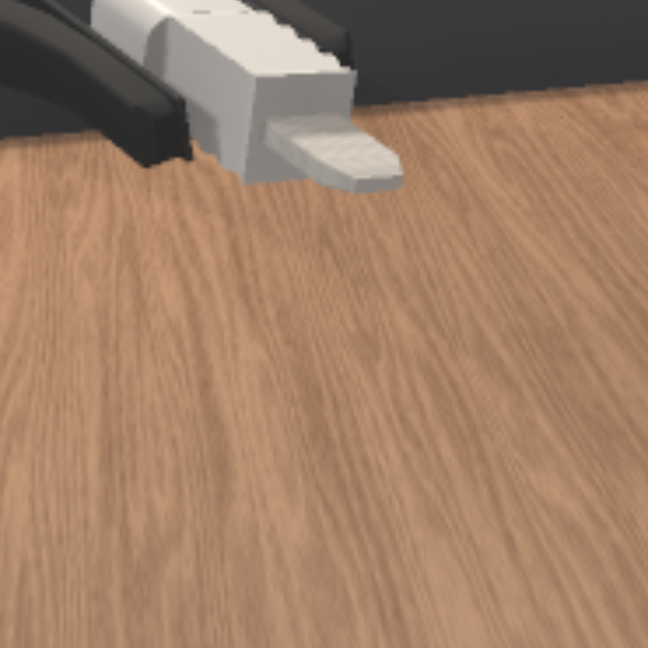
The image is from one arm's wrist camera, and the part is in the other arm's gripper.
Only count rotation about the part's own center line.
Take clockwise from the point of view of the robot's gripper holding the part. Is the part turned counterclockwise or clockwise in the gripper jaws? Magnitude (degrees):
Counterclockwise, 16°

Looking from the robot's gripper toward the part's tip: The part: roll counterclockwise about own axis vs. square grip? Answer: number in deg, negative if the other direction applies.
16

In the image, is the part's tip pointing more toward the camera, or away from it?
Toward

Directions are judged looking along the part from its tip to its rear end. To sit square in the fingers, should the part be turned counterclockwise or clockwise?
Counterclockwise

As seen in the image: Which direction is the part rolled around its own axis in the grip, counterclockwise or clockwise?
Clockwise
